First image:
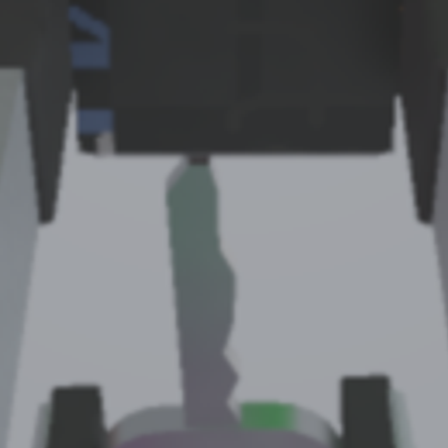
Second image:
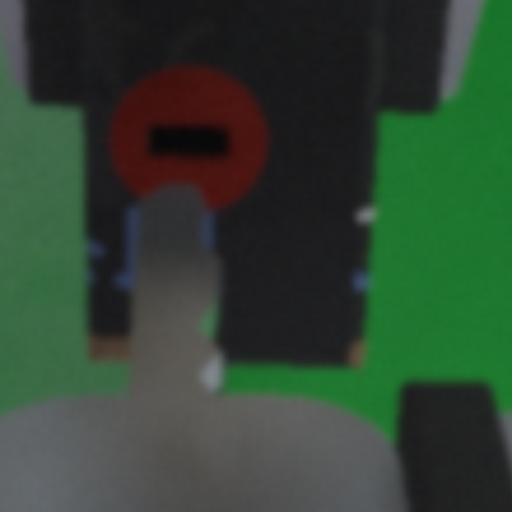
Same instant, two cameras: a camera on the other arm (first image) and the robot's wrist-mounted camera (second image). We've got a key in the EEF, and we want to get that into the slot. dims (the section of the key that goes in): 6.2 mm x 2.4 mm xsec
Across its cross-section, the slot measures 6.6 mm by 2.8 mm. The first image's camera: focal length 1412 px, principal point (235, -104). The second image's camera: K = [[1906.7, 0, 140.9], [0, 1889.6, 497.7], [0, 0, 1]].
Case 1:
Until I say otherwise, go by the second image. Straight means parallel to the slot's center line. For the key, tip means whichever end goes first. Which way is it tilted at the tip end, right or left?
left

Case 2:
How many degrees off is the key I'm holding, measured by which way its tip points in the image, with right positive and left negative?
-3°
